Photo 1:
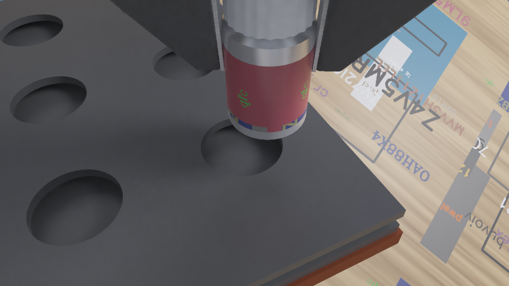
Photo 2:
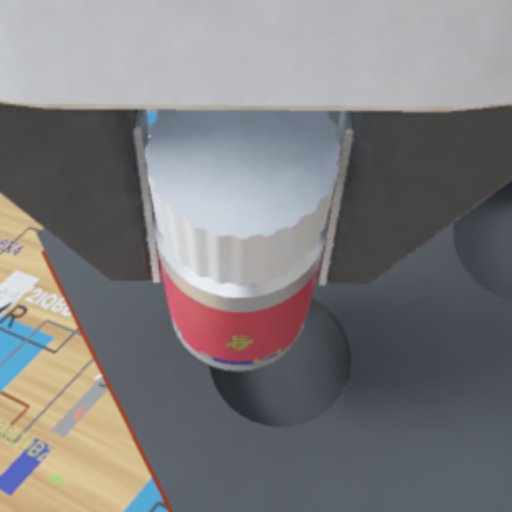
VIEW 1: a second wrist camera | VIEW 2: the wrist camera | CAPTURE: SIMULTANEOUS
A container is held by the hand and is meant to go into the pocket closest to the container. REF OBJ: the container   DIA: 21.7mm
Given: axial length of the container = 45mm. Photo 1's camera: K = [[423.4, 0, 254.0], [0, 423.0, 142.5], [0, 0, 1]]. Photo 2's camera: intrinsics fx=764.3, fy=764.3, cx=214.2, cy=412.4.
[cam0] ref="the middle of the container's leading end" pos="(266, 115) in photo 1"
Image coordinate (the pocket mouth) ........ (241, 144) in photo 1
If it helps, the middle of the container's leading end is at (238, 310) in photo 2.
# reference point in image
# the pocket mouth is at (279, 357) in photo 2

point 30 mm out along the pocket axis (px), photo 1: (238, 66)
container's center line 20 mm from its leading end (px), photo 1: (268, 58)
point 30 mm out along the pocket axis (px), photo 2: (293, 301)
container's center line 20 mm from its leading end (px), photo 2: (239, 255)
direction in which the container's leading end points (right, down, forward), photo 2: [0.02, 0.25, 0.97]
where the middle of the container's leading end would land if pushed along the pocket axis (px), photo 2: (237, 338)
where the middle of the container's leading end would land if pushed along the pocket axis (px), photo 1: (266, 153)

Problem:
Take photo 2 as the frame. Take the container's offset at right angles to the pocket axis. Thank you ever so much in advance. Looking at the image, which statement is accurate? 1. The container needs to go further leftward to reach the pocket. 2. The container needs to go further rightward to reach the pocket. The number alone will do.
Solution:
2

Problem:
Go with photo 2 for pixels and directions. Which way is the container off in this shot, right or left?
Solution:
It's off to the left.

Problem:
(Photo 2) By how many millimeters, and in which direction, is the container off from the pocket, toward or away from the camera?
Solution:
2.5 mm away from the camera

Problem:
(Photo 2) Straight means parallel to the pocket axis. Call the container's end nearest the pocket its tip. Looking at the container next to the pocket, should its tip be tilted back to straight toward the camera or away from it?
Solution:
Its tip should be tilted back away from the camera.

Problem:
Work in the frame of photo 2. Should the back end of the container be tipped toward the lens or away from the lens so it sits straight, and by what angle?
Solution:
Toward the lens, 3°

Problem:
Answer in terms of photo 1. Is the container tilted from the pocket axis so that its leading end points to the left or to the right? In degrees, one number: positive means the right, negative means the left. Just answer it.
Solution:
0
